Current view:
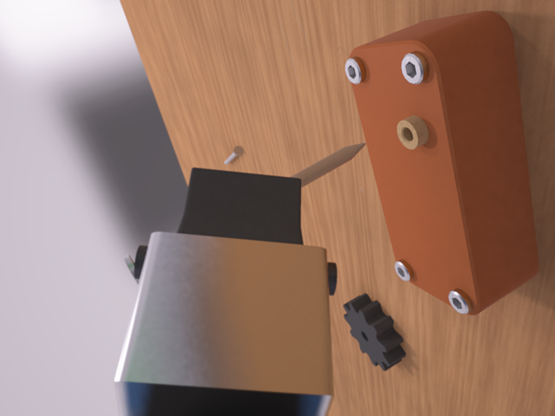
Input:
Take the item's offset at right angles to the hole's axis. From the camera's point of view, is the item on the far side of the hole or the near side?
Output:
The near side
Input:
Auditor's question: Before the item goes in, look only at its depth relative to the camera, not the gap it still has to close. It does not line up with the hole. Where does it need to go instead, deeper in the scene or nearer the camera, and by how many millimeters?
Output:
Deeper in the scene, 5.6 mm
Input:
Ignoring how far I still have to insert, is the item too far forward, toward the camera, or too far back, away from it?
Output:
It's too far forward.
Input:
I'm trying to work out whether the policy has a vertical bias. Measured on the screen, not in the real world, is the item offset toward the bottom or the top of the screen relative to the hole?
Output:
Top
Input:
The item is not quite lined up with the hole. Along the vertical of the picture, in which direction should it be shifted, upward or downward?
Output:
Downward
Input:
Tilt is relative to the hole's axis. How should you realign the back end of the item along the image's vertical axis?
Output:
Tilt it up
